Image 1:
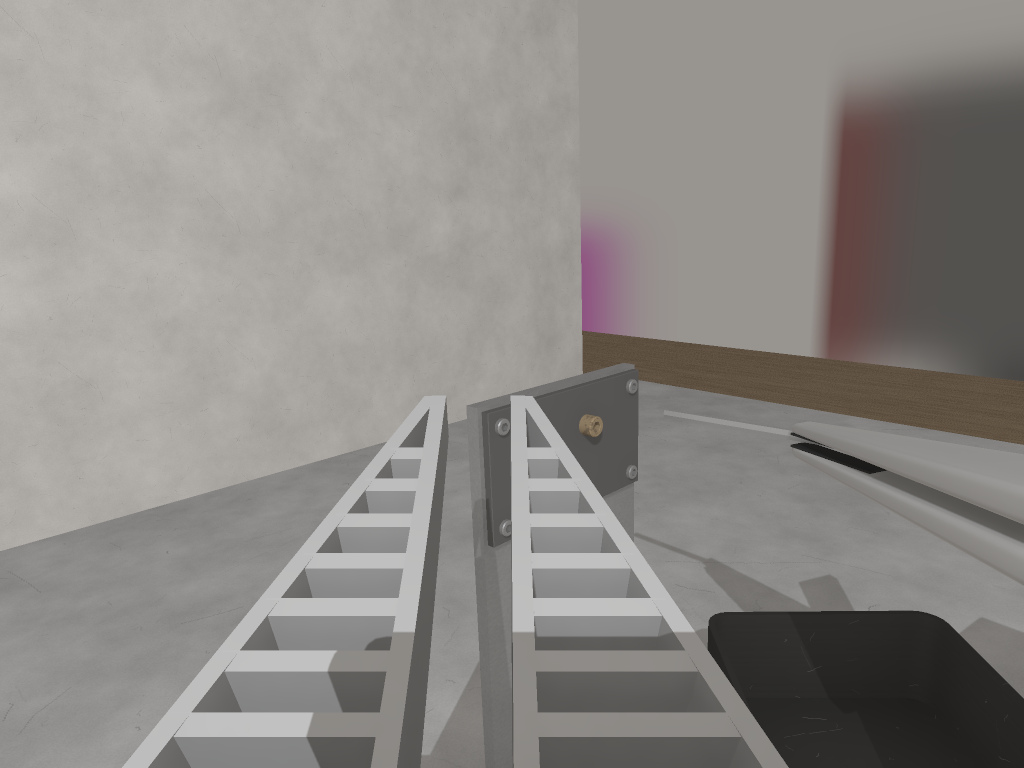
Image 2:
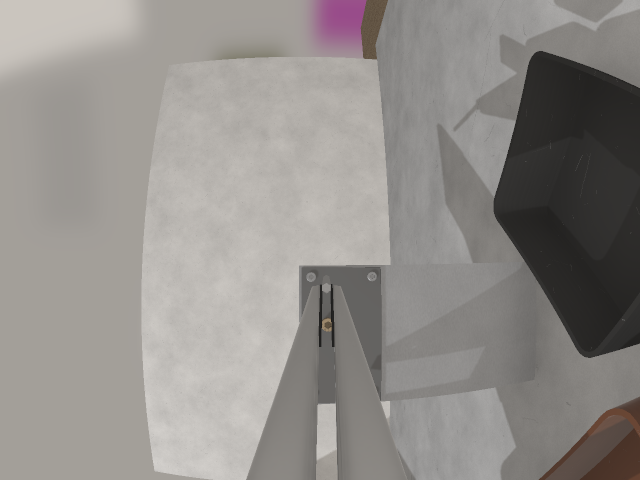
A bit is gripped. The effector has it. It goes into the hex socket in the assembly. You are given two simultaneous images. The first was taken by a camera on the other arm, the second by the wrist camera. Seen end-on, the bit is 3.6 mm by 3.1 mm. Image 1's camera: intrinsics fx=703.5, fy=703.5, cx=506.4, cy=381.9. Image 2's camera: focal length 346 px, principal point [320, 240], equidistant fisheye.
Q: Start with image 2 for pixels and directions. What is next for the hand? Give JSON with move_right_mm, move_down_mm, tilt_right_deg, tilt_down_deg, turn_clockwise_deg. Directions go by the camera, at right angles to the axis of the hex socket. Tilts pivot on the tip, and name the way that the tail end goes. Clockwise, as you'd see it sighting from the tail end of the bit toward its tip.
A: {"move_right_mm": 1.6, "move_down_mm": 25.7, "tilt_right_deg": 3, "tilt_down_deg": -6, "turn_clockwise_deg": 0}
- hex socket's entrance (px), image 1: [597, 427]
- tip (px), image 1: [665, 413]
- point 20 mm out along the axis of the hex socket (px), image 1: [642, 437]
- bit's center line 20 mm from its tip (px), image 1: [710, 421]
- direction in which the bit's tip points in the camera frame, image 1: [-0.62, -0.10, 0.78]
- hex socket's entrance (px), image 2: [328, 324]
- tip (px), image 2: [326, 278]
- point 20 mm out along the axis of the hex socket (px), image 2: [330, 328]
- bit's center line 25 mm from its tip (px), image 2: [326, 280]
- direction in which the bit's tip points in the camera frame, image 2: [0.02, 0.06, 1.00]
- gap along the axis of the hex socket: 12 mm
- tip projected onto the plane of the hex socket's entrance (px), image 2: [325, 279]
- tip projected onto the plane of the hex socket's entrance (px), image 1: [639, 408]
